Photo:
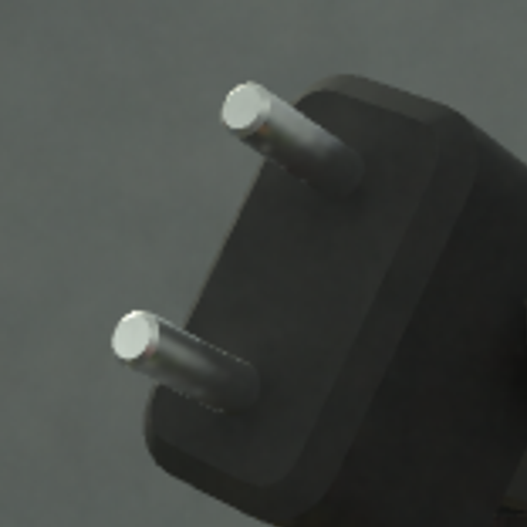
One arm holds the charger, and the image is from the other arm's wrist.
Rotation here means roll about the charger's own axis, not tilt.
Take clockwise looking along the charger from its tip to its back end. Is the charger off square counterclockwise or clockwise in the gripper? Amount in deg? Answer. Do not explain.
clockwise, 28°

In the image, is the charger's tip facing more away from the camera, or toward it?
toward
